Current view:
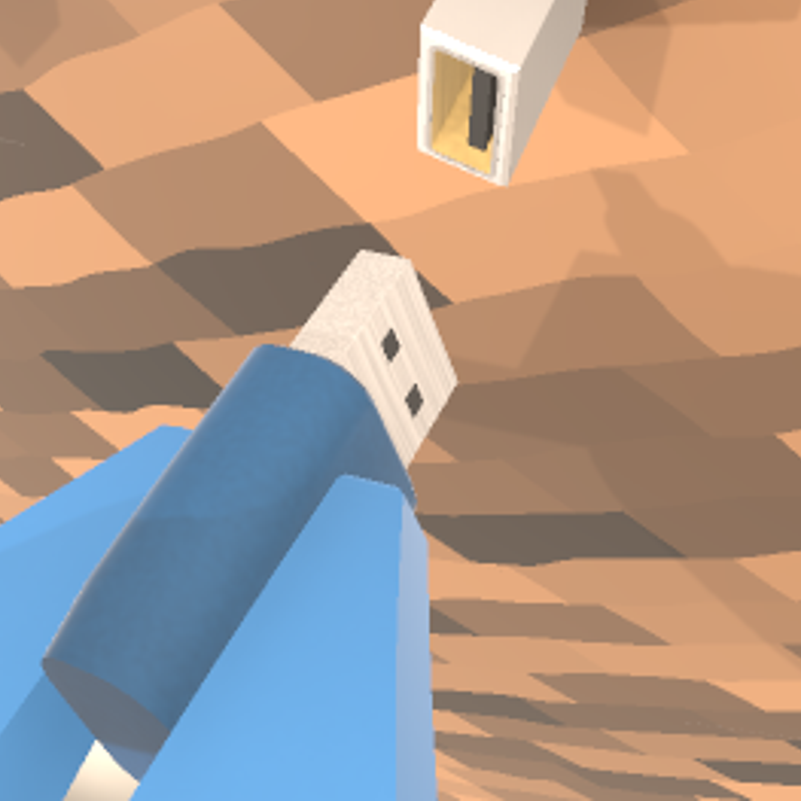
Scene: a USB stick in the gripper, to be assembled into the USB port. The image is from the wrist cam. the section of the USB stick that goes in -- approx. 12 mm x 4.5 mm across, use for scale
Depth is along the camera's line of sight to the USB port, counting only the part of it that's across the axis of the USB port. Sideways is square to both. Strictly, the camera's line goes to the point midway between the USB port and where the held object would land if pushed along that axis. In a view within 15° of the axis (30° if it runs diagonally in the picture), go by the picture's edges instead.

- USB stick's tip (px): x=410, y=316
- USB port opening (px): x=463, y=114
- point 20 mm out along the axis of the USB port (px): x=349, y=350

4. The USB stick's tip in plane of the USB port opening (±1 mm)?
no
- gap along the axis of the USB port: 10 mm
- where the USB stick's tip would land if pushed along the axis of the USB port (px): x=456, y=215
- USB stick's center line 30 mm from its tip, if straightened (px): x=261, y=681

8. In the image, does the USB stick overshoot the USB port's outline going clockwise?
No.

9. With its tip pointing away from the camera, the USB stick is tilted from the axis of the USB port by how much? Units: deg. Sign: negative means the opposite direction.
+12

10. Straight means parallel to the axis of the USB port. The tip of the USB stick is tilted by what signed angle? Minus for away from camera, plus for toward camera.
-12°

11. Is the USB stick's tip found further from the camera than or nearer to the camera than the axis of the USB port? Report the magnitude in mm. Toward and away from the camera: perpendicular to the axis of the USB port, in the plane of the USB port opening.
further, 14 mm

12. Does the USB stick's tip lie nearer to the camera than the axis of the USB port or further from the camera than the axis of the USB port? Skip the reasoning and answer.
further

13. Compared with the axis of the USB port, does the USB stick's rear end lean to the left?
yes
